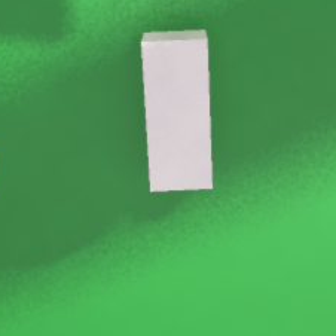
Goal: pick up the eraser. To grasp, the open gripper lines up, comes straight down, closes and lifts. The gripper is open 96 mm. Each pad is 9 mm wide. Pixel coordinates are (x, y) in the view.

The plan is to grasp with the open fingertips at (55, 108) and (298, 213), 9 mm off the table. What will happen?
It slips out of the fingers as they lift.
